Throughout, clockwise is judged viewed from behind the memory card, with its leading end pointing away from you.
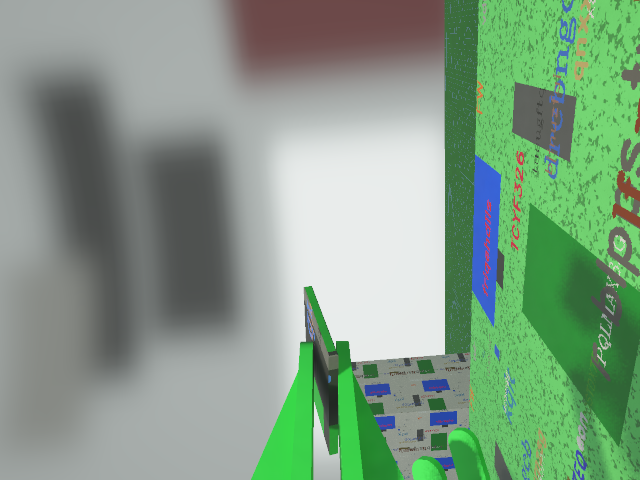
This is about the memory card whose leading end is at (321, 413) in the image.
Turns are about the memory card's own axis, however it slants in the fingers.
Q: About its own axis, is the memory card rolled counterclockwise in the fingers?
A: yes
